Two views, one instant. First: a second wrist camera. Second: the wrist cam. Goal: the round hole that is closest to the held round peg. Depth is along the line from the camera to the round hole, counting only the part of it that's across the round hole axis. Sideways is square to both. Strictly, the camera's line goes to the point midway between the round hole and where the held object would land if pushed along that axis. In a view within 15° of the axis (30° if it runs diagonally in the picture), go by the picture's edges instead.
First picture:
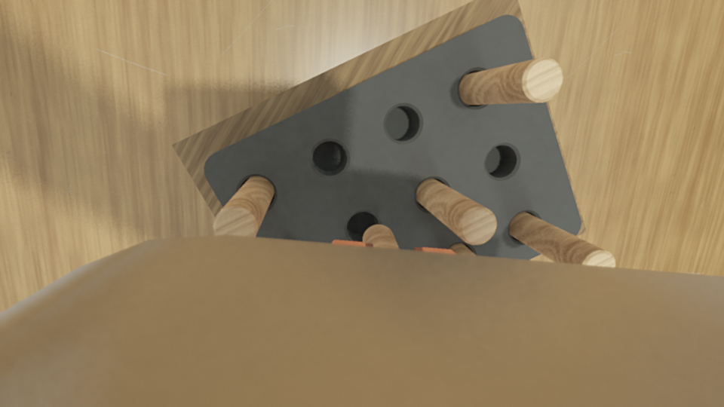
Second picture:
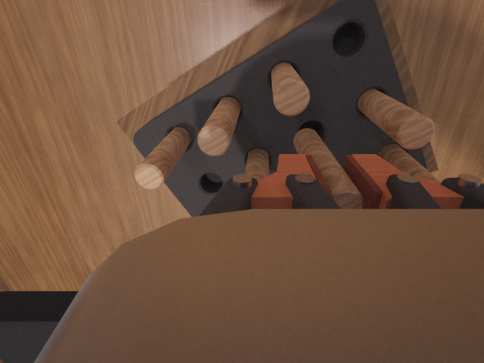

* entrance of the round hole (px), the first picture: (363, 228)
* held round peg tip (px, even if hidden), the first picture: (378, 238)
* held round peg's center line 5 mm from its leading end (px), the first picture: (379, 243)
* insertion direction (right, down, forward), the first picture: [-0.12, -0.24, 0.96]
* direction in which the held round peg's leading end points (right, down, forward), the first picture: [-0.04, -0.24, 0.97]
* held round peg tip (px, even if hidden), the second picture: (305, 139)
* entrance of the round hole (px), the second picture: (311, 134)
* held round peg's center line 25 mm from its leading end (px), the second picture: (320, 164)
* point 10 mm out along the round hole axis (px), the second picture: (314, 141)
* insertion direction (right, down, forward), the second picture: [0.08, -0.48, 0.87]
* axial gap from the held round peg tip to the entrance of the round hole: 9.3 mm
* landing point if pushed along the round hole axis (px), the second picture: (303, 132)
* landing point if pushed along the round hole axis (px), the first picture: (373, 230)
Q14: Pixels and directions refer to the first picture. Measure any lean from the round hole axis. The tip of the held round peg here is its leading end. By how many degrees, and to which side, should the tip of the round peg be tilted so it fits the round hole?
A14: 3.8° to the left
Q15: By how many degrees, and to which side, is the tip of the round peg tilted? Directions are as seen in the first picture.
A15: 3.8° to the right
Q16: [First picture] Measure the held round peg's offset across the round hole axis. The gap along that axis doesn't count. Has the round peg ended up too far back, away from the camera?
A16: Yes
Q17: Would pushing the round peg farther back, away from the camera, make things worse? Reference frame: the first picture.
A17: Yes
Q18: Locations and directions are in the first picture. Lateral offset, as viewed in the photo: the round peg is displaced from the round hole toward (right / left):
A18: Right
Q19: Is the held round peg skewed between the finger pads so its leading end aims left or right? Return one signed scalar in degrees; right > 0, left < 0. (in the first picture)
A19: 0.0
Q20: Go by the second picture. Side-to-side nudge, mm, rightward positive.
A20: 3.2 mm
